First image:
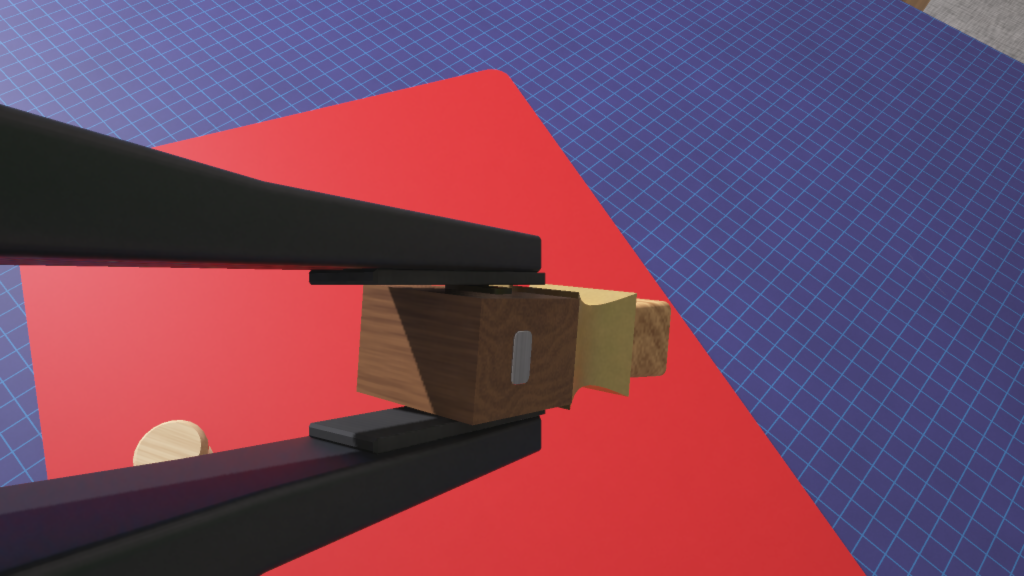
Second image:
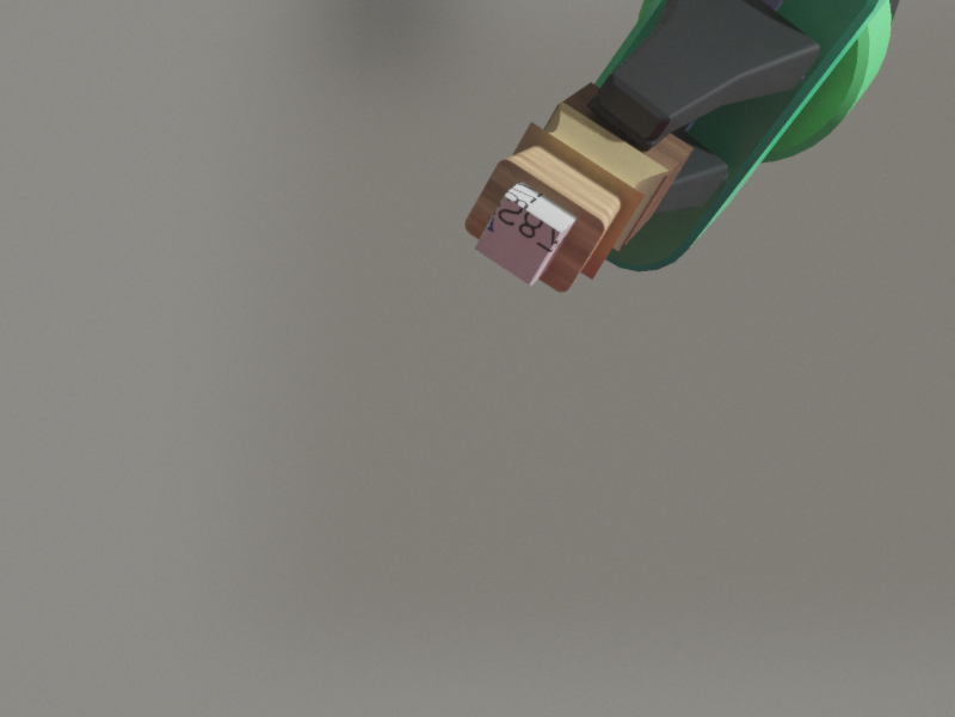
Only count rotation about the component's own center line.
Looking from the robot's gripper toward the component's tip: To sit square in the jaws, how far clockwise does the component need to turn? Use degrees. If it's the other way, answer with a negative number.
-4.6
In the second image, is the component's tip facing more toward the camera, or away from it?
toward
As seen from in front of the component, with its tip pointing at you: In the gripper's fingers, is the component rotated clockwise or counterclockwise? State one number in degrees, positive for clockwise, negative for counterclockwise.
-4.6
